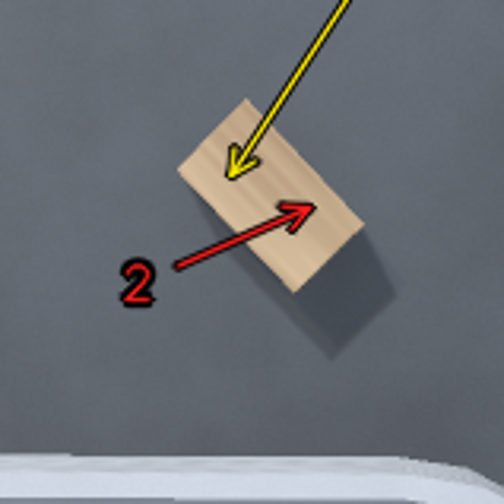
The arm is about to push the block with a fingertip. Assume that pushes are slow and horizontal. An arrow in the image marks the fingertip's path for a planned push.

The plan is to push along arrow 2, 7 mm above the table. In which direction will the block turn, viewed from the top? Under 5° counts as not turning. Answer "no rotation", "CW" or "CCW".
CCW
